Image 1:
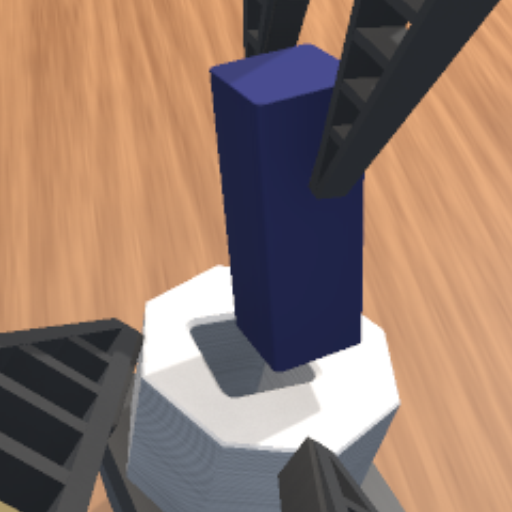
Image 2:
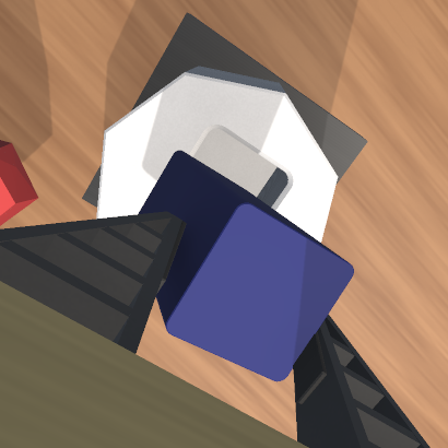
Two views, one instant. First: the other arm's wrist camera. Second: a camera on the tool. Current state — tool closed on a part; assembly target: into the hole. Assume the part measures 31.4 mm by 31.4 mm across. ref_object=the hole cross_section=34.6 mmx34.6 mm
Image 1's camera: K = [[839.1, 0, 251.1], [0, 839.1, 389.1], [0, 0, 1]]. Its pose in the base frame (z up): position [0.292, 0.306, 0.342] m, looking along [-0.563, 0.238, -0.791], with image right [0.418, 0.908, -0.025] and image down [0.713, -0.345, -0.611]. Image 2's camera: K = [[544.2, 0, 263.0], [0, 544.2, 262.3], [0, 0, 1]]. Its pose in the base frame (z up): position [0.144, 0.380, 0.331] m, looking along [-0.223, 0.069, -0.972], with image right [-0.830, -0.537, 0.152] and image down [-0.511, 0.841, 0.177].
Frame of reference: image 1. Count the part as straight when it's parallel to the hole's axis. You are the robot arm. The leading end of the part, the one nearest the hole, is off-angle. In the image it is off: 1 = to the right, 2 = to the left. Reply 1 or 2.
1
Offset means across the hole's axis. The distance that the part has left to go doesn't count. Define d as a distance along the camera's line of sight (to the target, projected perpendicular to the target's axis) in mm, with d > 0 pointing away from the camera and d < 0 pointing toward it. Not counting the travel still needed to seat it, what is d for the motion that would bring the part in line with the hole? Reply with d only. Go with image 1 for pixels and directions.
0.7
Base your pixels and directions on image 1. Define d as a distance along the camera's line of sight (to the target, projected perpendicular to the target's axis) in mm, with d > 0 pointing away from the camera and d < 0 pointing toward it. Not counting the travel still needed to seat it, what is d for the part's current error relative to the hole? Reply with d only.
-0.7
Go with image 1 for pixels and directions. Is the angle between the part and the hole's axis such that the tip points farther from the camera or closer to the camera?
closer
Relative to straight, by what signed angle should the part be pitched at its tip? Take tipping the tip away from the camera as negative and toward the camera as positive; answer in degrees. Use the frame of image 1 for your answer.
-2°
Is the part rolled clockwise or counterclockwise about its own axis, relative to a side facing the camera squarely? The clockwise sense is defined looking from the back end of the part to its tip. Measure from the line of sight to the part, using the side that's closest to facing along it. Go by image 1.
counterclockwise
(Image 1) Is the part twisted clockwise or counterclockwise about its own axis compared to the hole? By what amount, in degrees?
0°
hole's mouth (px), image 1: [253, 349]
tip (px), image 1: [297, 332]
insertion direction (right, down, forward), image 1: [-0.20, 0.68, 0.71]
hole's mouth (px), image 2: [228, 190]
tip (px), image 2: [192, 209]
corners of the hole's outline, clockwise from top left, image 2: [213, 125], [292, 178], [241, 251], [164, 203]
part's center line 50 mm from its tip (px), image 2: [225, 251]
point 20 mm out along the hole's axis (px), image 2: [225, 205]
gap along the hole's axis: 13.4 mm
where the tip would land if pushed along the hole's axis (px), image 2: [196, 199]
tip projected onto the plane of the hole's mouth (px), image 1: [288, 361]
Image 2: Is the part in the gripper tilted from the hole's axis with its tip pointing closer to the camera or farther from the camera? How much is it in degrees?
farther, 8°
